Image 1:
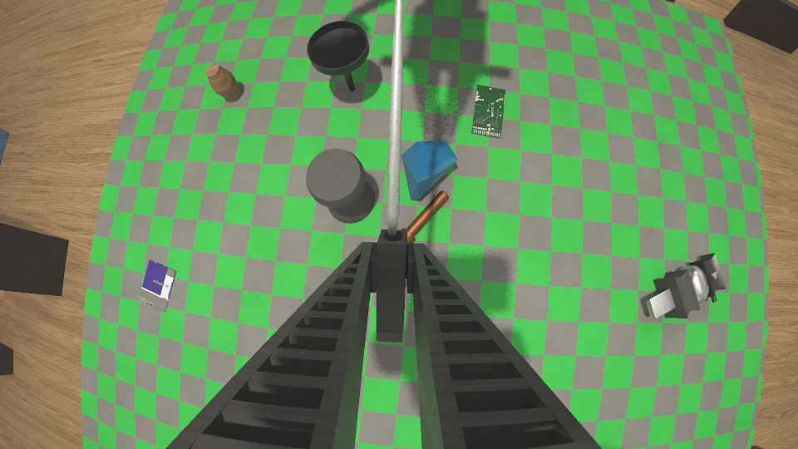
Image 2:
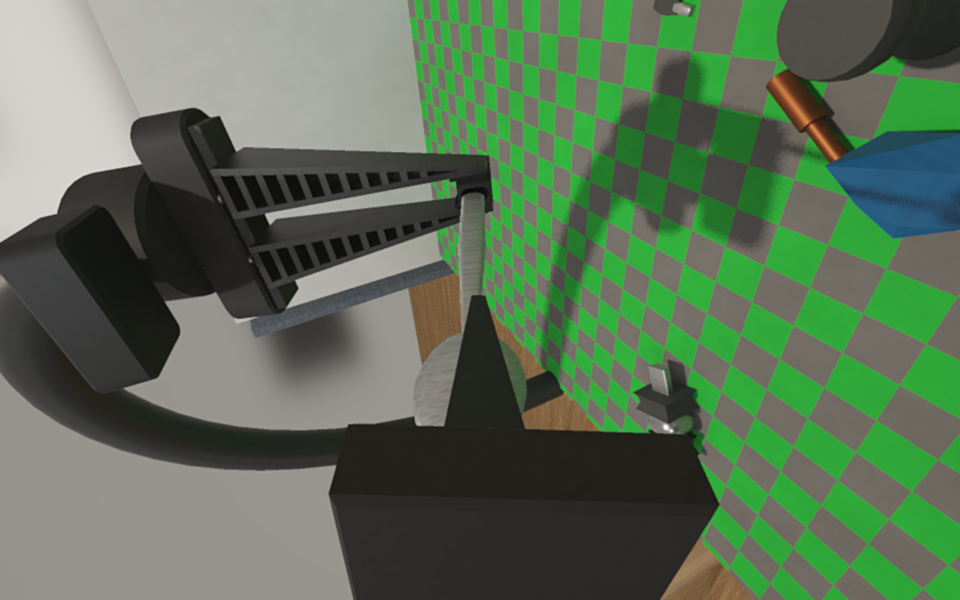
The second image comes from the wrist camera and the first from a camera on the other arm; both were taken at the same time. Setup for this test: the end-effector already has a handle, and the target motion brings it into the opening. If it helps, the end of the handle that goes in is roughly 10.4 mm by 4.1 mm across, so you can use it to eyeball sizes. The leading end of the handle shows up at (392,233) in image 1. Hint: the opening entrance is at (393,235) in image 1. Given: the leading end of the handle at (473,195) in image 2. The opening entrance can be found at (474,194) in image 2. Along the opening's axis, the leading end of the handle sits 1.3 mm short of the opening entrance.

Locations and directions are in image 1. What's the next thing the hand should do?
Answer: It's lined up and straight, so push it straight in.
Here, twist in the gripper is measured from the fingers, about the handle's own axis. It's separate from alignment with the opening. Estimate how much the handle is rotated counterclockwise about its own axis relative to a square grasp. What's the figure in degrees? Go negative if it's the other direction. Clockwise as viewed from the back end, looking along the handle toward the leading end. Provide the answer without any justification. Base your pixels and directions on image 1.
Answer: 9.5
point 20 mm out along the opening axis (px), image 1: (394,183)
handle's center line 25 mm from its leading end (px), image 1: (394,166)
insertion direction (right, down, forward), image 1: [-0.03, 0.96, 0.27]
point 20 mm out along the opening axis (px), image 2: (474,211)
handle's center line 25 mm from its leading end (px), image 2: (472,217)
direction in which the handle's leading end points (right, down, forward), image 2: [0.00, -0.54, 0.84]
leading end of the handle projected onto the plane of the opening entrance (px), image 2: (473,194)
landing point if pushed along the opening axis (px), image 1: (392,236)
